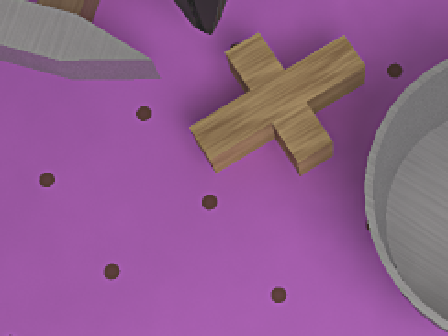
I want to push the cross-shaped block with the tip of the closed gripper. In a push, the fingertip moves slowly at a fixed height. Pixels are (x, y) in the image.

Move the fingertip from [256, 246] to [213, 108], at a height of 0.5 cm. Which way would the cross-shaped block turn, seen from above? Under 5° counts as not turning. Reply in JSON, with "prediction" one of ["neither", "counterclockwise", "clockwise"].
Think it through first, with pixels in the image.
In the image, it goes mostly up.
The center of mass is at [279, 104]. Projected to the push's height, it's at [280, 109].
The push's line passes left of the center of mass.
Pushing up, left of the center of mass, turns it clockwise.
Answer: {"prediction": "clockwise"}
